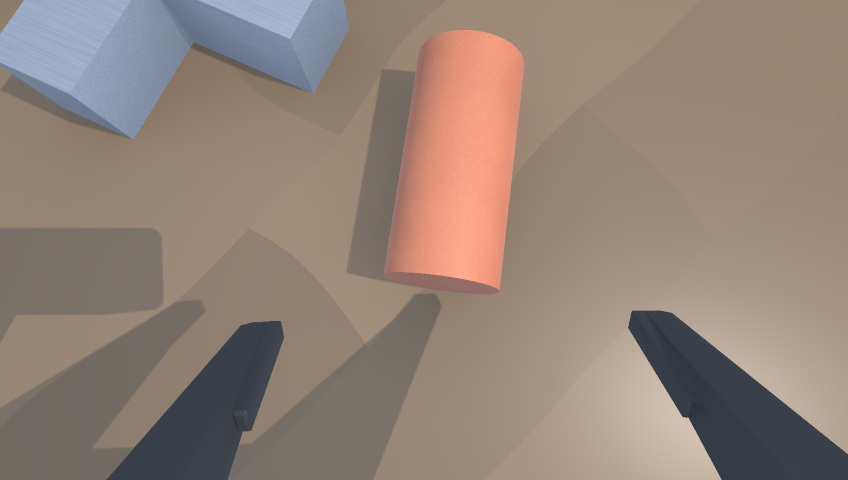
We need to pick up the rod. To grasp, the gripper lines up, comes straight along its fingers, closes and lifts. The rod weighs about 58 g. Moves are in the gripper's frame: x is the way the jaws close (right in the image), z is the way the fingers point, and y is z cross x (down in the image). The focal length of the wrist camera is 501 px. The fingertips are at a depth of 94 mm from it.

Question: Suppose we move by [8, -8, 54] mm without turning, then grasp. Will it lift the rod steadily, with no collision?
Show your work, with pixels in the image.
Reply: Open fingertips: [352, 182] and [588, 176]
Their height above the table: 31 mm
Way in: clear.
The fingers overlap it by 5 mm from their tips.
They meet a corner or a slope.
That's too steep for friction to hold.
Answer: No

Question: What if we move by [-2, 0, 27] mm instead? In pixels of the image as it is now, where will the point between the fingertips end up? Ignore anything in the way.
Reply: [439, 253]

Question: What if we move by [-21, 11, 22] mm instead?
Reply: [362, 304]
